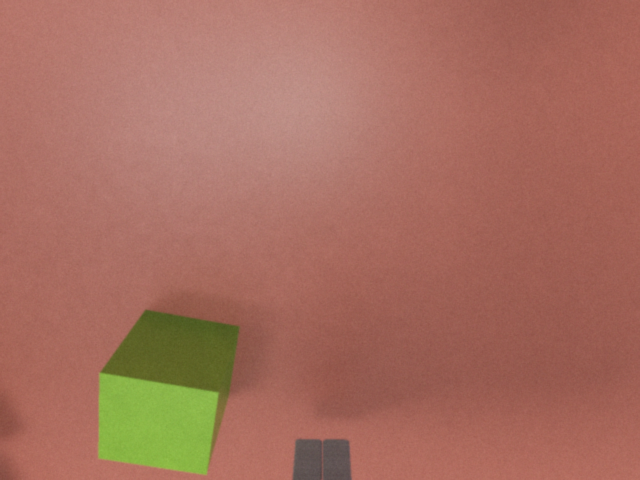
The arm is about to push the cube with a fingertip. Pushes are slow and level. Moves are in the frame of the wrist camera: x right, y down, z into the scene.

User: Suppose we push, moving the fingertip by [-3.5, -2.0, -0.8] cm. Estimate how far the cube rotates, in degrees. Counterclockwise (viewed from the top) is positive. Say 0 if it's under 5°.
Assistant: 0
